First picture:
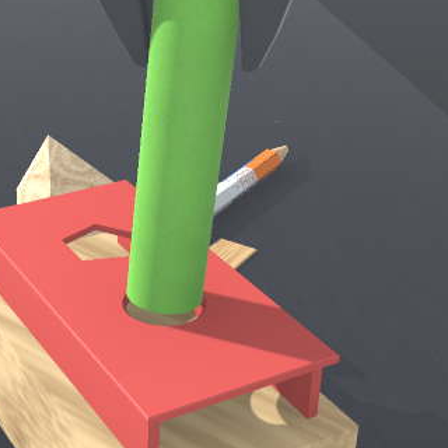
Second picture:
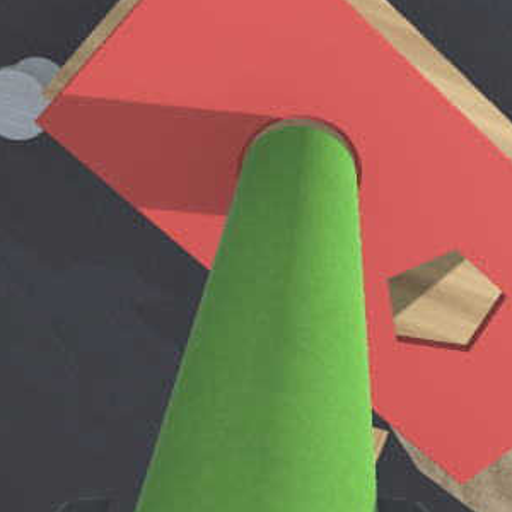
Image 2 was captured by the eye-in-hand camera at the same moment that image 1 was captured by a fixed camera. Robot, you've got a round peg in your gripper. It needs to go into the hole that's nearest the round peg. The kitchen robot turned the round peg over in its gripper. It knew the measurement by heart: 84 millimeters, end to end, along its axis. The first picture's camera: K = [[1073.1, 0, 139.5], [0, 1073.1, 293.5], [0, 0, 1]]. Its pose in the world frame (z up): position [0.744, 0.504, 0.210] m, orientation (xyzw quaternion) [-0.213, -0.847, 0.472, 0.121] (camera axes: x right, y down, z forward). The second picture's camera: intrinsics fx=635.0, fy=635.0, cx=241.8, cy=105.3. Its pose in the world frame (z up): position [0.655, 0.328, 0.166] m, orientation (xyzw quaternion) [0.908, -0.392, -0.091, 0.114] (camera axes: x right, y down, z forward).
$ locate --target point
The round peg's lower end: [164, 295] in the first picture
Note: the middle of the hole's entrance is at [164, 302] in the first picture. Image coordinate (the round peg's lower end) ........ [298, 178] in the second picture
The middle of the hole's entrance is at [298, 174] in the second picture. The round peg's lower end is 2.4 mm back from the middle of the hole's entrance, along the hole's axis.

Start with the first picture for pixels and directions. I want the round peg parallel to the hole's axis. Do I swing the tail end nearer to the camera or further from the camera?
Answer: Nearer
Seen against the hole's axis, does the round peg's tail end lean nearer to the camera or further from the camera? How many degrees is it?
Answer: Further, 3°
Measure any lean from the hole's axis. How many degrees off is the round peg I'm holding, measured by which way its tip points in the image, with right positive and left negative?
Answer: -5°
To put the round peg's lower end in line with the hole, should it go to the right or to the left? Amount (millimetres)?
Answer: 0.0 mm
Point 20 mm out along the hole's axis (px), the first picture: [165, 235]
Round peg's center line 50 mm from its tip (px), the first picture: [185, 112]
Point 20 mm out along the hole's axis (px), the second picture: [299, 226]
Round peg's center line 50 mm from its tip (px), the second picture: [271, 405]
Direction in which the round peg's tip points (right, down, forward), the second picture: [0.14, -0.35, 0.93]
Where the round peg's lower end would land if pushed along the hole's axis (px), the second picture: [298, 173]
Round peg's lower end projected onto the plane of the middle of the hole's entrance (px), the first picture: [164, 303]
